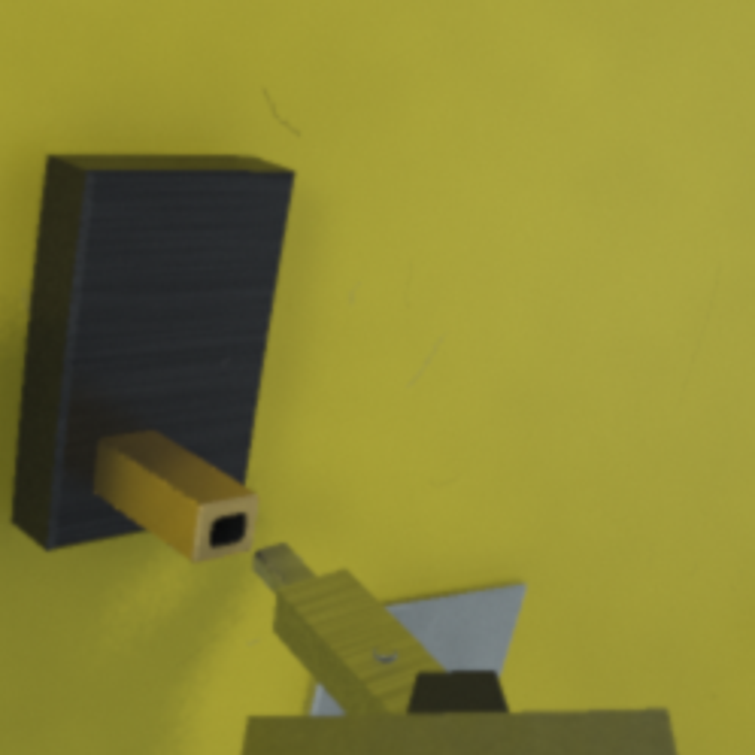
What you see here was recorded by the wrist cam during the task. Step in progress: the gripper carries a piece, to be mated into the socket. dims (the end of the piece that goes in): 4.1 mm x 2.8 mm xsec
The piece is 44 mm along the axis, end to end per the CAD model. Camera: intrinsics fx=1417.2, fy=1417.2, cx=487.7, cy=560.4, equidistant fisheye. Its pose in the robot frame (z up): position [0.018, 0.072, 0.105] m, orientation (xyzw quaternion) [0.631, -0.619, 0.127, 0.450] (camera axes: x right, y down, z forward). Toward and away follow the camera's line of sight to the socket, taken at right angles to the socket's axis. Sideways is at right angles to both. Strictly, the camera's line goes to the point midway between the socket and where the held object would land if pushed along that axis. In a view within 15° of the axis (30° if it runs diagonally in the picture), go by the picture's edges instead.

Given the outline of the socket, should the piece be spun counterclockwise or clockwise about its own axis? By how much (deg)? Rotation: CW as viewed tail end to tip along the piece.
Clockwise, 9.1 degrees
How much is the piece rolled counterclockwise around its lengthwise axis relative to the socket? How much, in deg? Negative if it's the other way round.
+9.1
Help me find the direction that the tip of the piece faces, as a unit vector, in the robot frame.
[0.14, -0.11, -0.98]
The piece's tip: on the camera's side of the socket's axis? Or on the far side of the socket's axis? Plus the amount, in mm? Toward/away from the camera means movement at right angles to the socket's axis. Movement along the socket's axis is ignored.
Far side, 4 mm
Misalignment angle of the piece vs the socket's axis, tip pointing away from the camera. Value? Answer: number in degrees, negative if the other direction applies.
+0.7
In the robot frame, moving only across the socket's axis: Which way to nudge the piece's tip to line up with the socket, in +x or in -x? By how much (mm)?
+x, 2 mm
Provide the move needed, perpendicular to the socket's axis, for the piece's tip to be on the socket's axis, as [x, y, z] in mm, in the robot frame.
[2.0, 3.1, 0.0]
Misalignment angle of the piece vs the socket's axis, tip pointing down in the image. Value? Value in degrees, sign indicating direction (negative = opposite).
-10.2
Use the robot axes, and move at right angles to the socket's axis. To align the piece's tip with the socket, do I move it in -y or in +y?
+y
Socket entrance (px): (228, 530)
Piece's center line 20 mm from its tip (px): (377, 672)
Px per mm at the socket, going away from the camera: 6.7
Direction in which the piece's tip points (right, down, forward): [-0.60, -0.55, 0.58]
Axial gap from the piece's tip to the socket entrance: 3 mm
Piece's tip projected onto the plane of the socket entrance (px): (249, 542)
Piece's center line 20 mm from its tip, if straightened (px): (401, 642)
